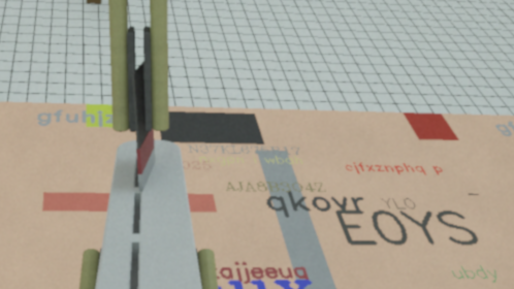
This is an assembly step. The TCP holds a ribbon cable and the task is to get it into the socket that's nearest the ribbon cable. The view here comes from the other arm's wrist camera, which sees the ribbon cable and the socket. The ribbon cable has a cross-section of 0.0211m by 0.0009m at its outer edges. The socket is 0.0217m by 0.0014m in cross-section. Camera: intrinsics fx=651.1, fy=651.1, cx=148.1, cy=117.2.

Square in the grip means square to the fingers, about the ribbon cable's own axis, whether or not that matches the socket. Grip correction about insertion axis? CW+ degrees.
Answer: -8°
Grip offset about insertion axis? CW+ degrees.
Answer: +8°
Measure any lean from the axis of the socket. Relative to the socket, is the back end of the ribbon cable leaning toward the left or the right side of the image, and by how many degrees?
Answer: Toward the left side, 4 degrees
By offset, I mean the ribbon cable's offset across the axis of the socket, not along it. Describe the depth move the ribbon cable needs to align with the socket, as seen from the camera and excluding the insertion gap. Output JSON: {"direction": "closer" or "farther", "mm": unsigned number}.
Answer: {"direction": "farther", "mm": 4.0}
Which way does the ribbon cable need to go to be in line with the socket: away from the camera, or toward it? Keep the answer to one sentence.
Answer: It needs to go away from the camera.
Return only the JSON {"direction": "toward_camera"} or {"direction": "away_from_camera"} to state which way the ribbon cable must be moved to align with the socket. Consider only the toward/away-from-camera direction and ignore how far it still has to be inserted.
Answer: {"direction": "away_from_camera"}
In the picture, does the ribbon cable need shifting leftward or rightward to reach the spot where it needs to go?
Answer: It needs shifting leftward.
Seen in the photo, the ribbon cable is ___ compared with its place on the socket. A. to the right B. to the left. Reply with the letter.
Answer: A
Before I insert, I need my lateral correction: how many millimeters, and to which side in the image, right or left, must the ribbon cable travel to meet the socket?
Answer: 2.3 mm, left
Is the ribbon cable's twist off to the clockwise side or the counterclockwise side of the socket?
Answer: clockwise
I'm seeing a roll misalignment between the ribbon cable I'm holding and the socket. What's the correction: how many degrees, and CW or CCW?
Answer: 8° CCW
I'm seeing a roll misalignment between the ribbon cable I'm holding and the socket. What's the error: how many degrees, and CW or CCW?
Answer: 8° CW
